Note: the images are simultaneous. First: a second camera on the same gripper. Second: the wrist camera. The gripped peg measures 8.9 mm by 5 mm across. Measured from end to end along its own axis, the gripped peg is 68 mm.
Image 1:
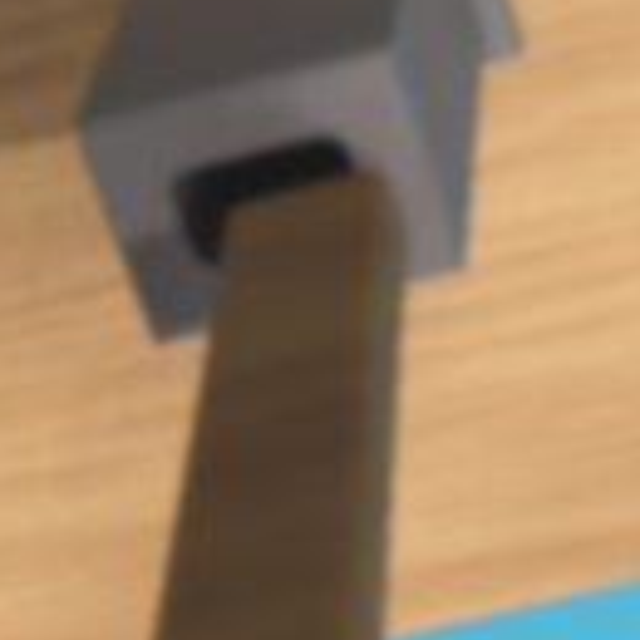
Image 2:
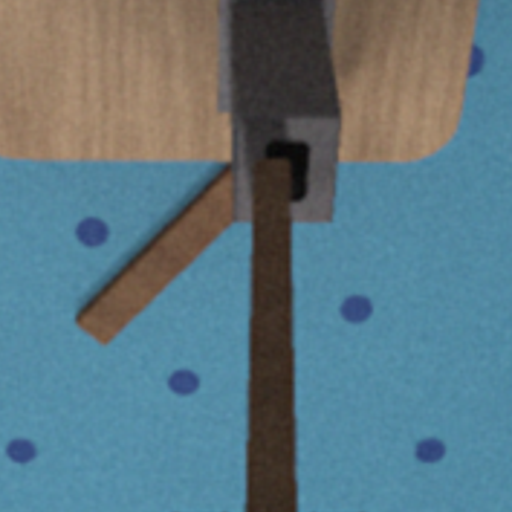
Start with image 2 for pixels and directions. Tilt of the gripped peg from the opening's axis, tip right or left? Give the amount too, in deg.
right, 3°
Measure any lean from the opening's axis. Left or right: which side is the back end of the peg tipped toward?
Left
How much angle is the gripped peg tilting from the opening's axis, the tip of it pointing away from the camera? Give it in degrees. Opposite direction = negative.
-1
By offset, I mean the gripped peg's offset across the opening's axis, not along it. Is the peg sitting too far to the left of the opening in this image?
Yes
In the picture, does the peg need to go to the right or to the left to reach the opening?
It needs to go to the right.
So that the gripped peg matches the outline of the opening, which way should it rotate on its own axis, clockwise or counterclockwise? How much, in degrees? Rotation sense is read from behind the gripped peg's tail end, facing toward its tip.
clockwise, 1°
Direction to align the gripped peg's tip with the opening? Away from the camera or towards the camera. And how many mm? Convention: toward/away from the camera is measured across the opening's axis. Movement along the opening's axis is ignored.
towards, 1.9 mm
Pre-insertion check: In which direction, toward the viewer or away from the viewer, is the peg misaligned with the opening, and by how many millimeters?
Away from the viewer, 1.9 mm
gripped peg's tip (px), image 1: (319, 226)
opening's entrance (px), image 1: (269, 201)
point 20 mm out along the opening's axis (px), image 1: (223, 393)
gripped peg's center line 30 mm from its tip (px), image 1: (278, 564)
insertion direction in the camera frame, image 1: [-0.01, -0.36, 0.93]
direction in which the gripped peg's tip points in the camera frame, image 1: [-0.04, -0.39, 0.92]
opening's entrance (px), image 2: (286, 171)
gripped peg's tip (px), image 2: (270, 186)
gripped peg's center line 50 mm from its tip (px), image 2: (270, 475)
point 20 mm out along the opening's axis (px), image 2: (295, 264)
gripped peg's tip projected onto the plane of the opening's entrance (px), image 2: (270, 184)
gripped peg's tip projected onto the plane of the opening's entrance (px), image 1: (319, 224)
